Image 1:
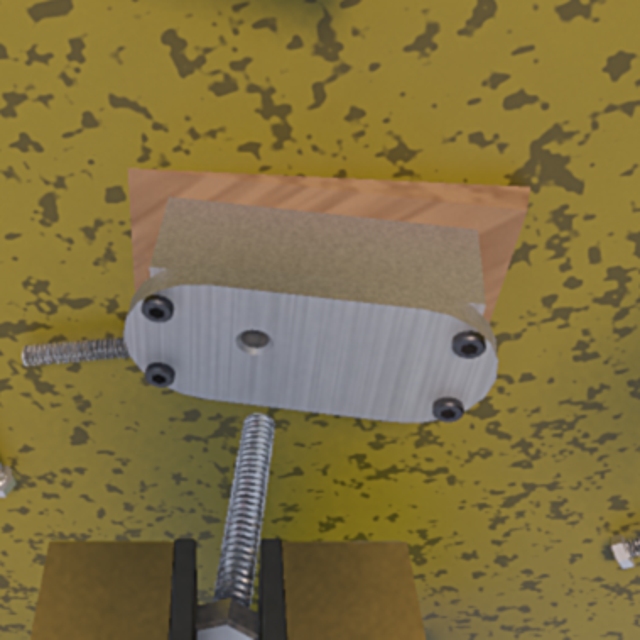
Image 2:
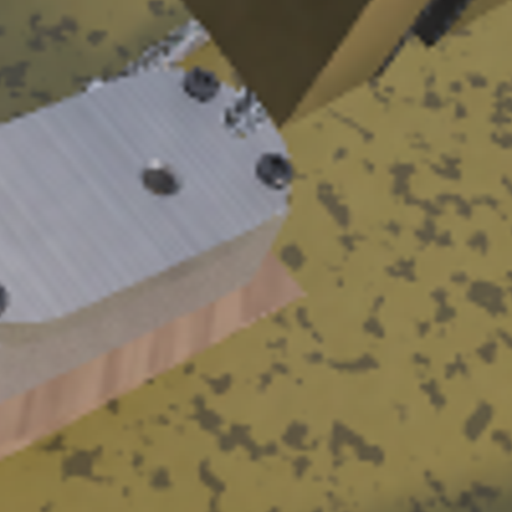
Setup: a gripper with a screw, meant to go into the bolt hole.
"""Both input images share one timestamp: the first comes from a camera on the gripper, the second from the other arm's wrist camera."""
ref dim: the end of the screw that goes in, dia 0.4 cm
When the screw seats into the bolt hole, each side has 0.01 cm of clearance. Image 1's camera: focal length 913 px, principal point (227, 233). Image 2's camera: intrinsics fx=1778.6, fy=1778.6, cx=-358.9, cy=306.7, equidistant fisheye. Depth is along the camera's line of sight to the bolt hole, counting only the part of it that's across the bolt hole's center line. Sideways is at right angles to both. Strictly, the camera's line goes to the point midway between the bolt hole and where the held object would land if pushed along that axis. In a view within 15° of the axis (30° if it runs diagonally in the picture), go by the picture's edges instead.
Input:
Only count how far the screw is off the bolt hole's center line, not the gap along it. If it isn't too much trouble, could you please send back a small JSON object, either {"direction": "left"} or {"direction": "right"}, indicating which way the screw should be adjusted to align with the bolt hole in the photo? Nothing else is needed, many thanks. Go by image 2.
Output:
{"direction": "left"}
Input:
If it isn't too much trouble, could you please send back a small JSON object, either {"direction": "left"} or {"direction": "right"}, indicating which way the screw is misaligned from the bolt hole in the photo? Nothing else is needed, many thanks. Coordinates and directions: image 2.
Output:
{"direction": "right"}
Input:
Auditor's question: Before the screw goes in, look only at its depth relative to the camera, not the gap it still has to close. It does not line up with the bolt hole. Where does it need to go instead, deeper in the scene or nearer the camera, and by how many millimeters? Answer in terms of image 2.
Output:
Deeper in the scene, 6 mm
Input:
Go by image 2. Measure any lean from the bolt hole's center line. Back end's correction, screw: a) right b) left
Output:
b
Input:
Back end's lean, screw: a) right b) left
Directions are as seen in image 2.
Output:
a
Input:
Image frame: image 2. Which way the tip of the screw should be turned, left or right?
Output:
It should be turned to the right.
